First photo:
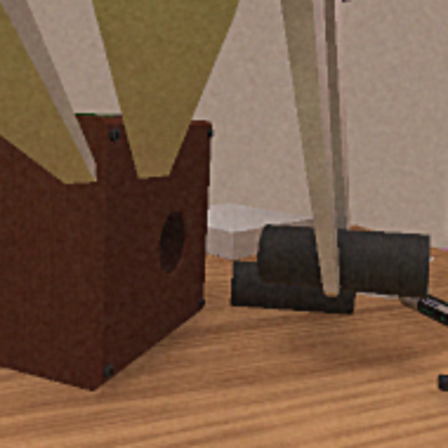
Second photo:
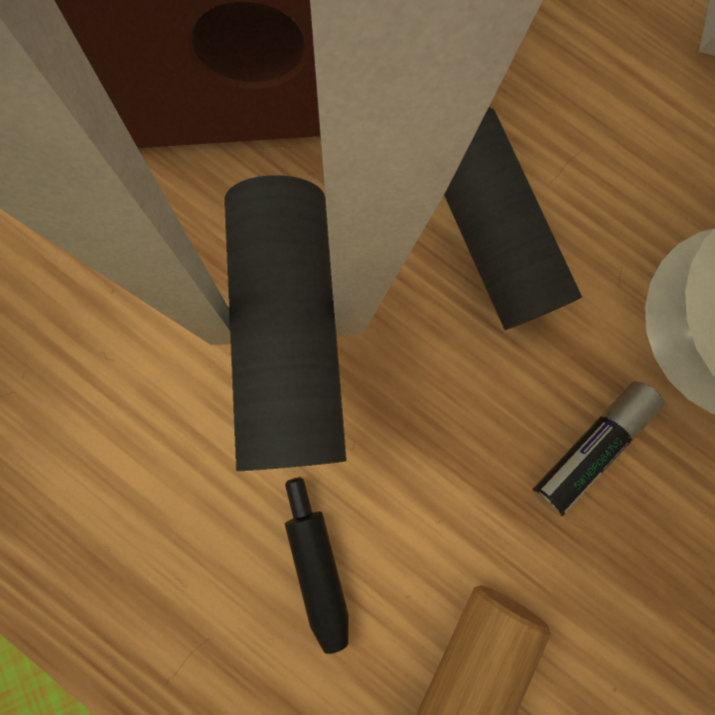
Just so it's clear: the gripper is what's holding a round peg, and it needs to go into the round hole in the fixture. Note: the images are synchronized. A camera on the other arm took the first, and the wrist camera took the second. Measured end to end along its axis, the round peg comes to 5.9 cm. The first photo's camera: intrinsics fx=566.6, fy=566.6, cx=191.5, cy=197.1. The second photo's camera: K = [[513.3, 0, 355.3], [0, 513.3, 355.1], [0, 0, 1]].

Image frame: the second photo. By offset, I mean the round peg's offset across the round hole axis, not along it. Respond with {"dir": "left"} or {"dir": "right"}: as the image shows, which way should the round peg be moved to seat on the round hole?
{"dir": "left"}

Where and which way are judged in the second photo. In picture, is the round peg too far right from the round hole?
Yes

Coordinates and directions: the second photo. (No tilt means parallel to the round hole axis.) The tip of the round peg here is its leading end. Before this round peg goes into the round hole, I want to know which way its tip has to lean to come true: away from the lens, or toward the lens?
Toward the lens
